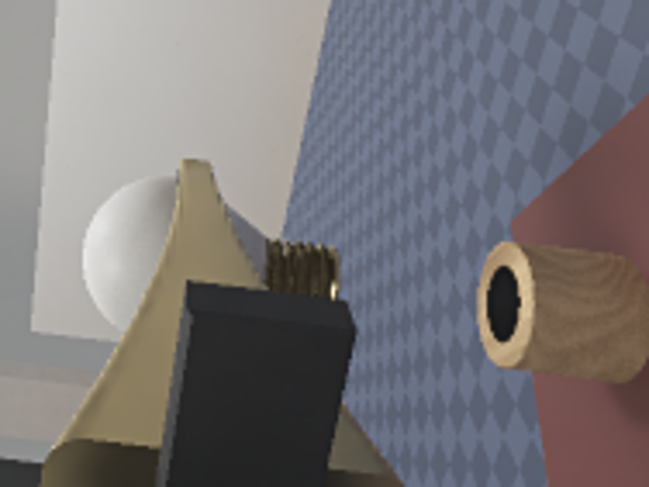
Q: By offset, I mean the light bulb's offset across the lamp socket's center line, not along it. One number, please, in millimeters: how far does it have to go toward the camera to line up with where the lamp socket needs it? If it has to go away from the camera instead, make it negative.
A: -4 mm
